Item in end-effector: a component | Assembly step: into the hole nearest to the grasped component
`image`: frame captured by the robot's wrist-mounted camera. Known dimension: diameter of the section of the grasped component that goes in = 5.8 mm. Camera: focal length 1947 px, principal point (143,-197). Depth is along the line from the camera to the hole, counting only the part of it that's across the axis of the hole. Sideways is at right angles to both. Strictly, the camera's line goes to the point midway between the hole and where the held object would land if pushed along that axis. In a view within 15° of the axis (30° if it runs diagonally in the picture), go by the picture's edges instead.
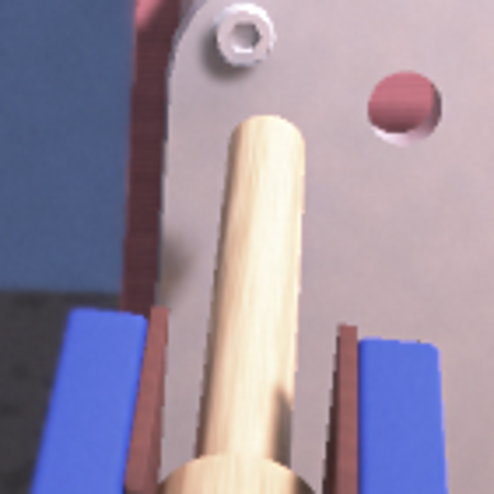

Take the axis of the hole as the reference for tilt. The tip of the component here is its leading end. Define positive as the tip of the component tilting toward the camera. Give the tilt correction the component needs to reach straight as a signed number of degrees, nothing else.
-10
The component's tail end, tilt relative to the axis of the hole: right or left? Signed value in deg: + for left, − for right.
+16
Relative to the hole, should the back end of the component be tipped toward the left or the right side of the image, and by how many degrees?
Toward the right side, 16 degrees
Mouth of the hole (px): (405,108)
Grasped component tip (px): (266,148)
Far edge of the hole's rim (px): (423,139)
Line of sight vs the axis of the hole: 19 deg
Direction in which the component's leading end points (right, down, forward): [0.10, -0.39, 0.92]
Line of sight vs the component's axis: 33 deg
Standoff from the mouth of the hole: 8.1 mm
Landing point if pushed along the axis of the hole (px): (253,119)
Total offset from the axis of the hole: 12.1 mm
